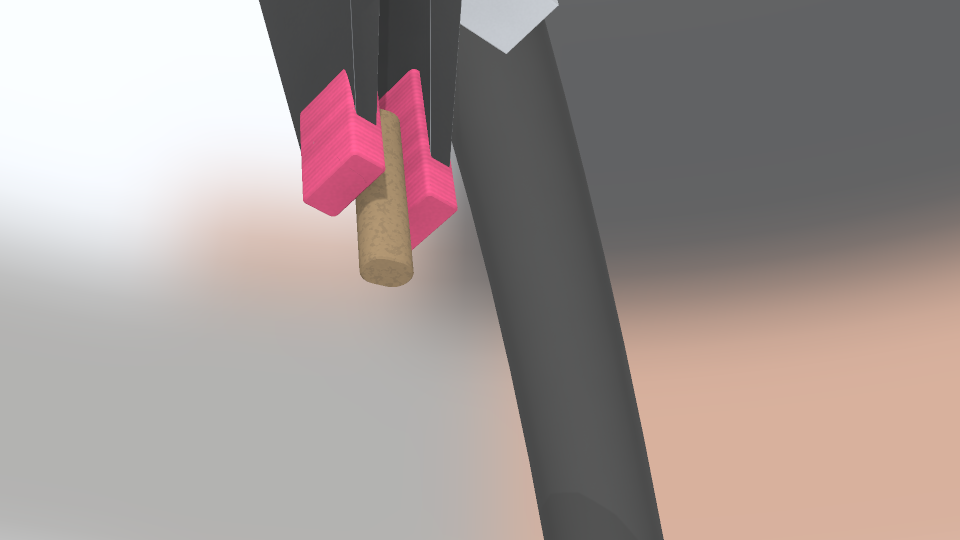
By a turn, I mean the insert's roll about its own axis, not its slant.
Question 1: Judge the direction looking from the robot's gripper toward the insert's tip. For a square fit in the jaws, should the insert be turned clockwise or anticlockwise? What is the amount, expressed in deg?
Anticlockwise, 18 deg
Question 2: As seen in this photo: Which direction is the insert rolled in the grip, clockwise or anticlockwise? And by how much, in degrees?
Anticlockwise, 18 deg
